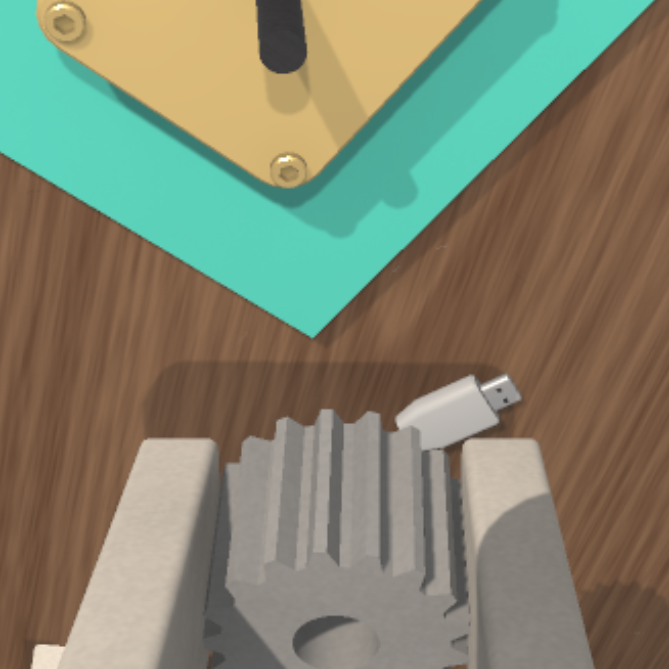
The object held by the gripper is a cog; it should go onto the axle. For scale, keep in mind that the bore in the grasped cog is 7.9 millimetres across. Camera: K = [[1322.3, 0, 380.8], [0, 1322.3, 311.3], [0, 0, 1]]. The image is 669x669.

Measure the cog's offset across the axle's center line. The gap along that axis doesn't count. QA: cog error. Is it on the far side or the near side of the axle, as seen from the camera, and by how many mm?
Far side, 6.6 mm

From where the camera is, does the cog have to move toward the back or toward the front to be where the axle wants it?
front

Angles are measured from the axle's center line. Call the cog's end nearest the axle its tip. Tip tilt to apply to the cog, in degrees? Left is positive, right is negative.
+6°

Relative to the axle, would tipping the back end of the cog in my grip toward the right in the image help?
Yes

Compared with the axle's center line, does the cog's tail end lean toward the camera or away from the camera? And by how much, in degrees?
0°
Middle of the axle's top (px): (283, 52)
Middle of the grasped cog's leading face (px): (340, 498)
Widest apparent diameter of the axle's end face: 48 px
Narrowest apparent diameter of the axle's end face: 44 px
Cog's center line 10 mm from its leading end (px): (338, 575)
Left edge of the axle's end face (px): (259, 54)
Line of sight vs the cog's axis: 46°
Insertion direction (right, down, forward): [-0.10, -0.61, 0.78]

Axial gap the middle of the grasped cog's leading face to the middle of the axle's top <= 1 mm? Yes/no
No
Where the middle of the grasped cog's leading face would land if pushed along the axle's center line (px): (297, 90)
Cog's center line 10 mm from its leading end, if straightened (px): (348, 575)
